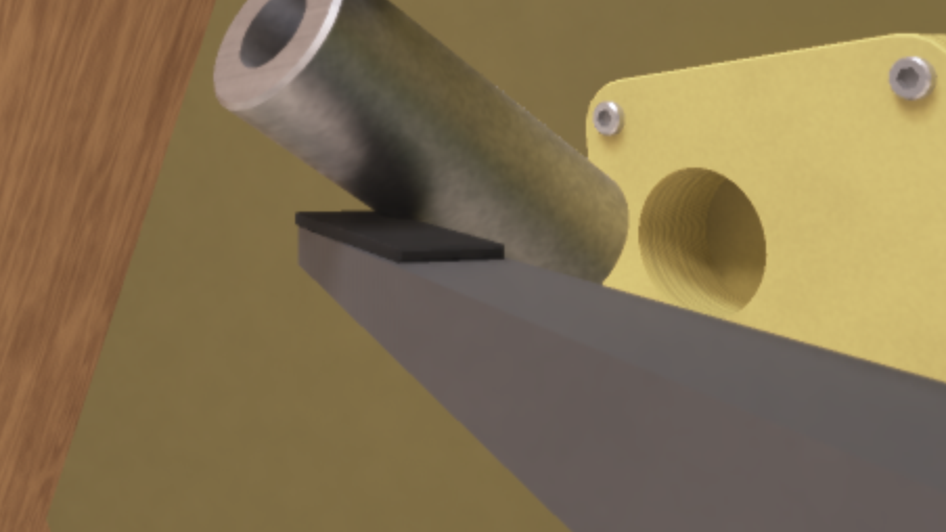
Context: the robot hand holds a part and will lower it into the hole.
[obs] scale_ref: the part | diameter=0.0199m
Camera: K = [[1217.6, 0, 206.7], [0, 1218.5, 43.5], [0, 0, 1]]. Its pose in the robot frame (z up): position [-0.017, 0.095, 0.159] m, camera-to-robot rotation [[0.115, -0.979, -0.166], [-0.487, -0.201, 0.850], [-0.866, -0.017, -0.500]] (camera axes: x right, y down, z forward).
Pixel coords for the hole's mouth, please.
(699, 243)

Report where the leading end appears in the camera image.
(558, 240)

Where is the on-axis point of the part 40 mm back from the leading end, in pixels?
(332, 71)

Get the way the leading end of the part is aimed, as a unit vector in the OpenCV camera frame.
[0.74, 0.53, 0.41]

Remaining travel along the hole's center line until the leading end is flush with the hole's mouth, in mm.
28.4 mm

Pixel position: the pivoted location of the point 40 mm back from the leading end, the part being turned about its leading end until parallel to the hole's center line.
(289, 264)

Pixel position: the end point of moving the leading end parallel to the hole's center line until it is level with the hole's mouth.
(710, 227)

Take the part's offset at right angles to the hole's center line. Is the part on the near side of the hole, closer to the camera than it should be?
Yes

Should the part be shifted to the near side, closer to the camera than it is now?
No

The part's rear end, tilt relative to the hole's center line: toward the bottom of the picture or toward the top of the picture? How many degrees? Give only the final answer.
Up, 30°

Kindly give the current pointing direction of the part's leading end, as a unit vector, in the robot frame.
[-0.50, -0.12, -0.86]

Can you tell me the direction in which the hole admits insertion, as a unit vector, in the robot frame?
[0.00, 0.00, -1.00]

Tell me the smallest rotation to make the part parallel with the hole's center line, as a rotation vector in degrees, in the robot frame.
[7, -30, 0]
